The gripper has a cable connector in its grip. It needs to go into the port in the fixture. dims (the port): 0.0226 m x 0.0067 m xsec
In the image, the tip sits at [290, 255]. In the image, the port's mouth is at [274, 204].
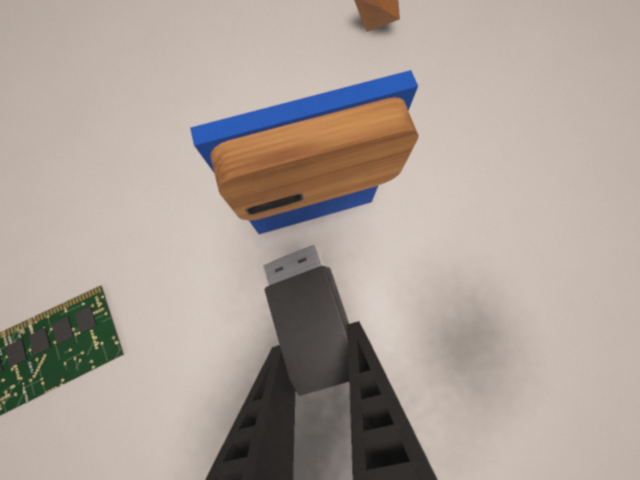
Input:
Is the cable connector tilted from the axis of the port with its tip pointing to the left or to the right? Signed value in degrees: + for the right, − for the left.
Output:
-2

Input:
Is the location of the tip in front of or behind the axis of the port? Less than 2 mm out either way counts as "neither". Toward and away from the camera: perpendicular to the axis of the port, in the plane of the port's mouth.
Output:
in front

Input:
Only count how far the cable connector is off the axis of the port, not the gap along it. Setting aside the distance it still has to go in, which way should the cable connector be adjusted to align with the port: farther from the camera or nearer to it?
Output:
Farther
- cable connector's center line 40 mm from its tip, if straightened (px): [320, 363]
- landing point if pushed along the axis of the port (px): [274, 198]

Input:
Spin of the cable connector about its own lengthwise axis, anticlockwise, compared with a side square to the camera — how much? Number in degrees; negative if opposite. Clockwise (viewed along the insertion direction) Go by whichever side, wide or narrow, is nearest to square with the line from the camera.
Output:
19
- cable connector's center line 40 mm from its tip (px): [323, 362]
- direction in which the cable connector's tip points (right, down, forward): [-0.31, -0.92, 0.23]
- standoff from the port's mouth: 24.3 mm

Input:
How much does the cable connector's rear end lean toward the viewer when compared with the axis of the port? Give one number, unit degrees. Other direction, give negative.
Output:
-1

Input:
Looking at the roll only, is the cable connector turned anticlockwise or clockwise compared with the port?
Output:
anticlockwise

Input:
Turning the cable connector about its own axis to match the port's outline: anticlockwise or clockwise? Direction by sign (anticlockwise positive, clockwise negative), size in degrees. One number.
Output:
-17
